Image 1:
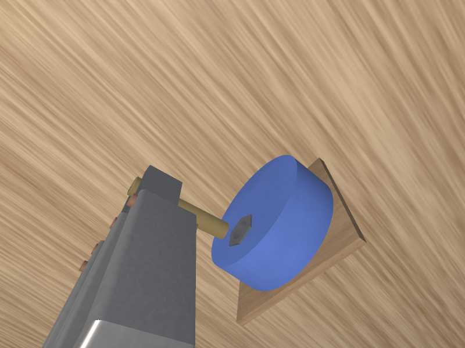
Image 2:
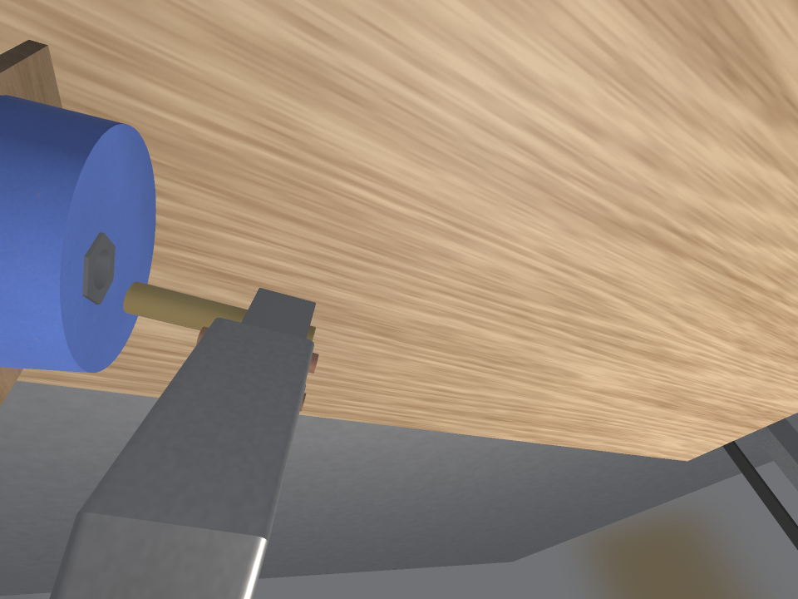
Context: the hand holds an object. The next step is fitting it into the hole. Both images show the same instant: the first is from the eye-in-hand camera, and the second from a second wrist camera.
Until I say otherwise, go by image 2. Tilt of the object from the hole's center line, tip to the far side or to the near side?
far side
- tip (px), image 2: (132, 297)
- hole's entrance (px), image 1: (239, 229)
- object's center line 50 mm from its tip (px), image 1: (140, 189)
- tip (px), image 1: (223, 230)
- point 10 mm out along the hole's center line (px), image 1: (226, 220)
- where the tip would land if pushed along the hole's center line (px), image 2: (89, 292)

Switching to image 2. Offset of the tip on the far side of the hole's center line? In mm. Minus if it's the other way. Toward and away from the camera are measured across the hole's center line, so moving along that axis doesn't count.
-6.5

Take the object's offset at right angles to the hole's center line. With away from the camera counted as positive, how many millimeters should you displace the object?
6.5 mm
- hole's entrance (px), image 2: (102, 269)
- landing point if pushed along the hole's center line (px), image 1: (238, 240)

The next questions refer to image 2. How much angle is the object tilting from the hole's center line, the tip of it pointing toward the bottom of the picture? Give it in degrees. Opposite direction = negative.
-8

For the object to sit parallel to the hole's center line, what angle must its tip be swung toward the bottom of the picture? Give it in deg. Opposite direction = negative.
8
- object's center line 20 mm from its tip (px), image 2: (202, 314)

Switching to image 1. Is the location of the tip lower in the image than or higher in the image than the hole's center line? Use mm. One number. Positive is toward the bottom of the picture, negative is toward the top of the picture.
5.6
